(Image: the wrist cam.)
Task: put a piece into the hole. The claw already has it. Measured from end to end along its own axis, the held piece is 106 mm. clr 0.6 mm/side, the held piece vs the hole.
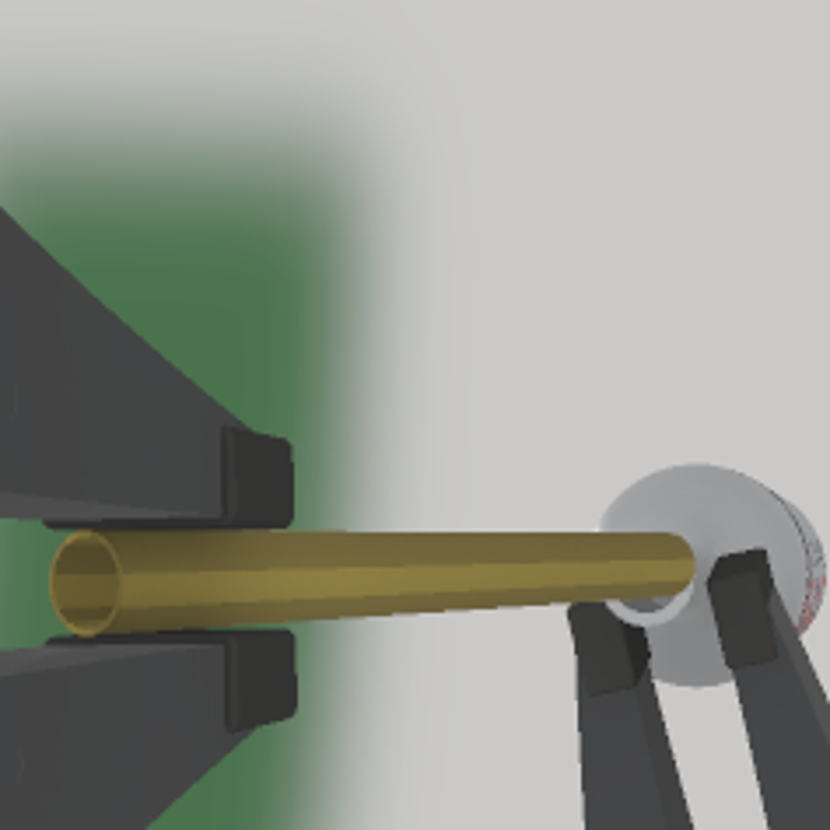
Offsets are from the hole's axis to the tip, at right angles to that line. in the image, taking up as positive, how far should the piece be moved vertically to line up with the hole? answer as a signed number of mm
-1.9 mm
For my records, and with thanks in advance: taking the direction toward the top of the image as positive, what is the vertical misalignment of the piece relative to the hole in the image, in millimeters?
+1.9 mm
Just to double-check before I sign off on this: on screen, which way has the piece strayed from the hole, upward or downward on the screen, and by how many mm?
Upward, 1.9 mm
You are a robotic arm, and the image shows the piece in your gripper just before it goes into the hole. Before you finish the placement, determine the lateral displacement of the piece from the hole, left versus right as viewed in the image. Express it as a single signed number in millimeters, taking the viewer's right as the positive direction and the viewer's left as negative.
+3.9 mm
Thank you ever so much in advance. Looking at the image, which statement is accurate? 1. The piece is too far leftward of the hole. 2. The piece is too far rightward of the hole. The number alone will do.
2
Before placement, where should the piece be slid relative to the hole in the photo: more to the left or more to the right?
It should be slid more to the left.
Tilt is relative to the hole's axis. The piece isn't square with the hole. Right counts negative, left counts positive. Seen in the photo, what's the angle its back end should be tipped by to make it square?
-20.4°
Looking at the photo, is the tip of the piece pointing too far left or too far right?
It's pointing too far right.
